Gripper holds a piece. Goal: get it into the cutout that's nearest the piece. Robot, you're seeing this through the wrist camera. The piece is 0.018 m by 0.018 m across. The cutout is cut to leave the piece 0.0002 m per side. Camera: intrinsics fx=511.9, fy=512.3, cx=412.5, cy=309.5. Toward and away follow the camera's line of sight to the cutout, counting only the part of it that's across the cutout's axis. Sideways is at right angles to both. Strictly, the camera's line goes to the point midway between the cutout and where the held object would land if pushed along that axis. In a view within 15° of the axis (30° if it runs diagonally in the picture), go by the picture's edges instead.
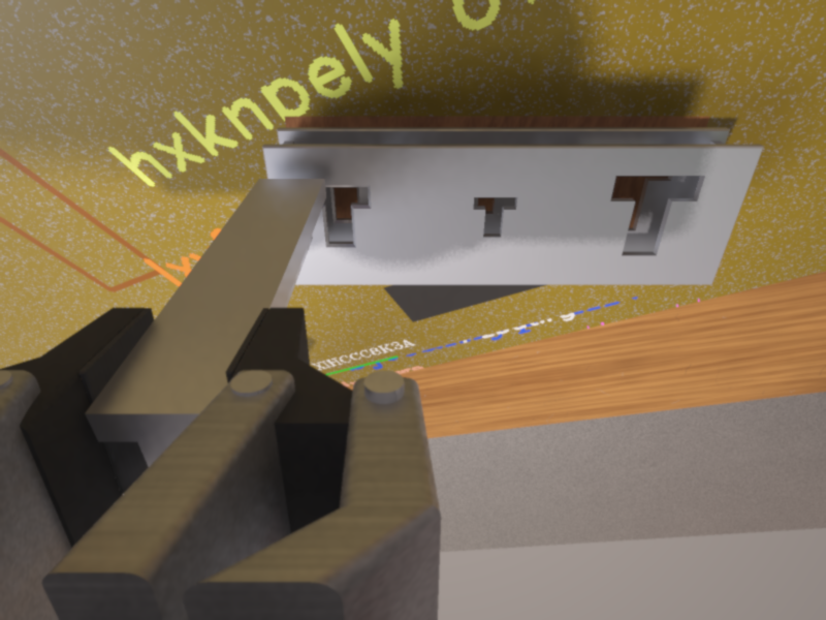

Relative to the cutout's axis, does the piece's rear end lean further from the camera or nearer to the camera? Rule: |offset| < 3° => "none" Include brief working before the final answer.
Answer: Leading end at (296, 209)
50 mm back along its center line: (249, 305)
If it were straight, that would be at (249, 305)
The difference has a component of 0.0 px nearer to the camera
At about 3.97 px/mm, that's 0.0 / 3.97 = 0.0 mm
Its rear end leans asin(0.0 / 50) = 0° that way
=> none

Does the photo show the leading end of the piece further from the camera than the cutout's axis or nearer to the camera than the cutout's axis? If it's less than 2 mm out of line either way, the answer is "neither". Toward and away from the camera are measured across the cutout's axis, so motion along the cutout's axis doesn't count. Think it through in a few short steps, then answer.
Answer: Leading end at (296, 209), cutout at (338, 217)
Gap along the axis ≈ 6.8 mm
Pushed straight in, it lands at (300, 200)
Its miss has a component of 0.8 px nearer to the camera
Scale that way ≈ 3.08 px/mm
Offset = 0.8 / 3.08 = 0.3 mm
=> neither

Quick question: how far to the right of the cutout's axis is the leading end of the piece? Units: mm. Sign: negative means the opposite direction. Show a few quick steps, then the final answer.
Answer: Leading end at (296, 209), cutout at (338, 217)
Gap along the axis ≈ 6.8 mm
Pushed straight in, it lands at (300, 200)
Its miss has a component of 41.7 px to the left
Scale that way ≈ 3.45 px/mm
Offset = 41.7 / 3.45 = 12.1 mm
=> -12.1
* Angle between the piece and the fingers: 7°
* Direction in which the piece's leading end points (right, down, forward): [0.00, -0.55, 0.83]
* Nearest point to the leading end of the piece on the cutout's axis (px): (335, 226)
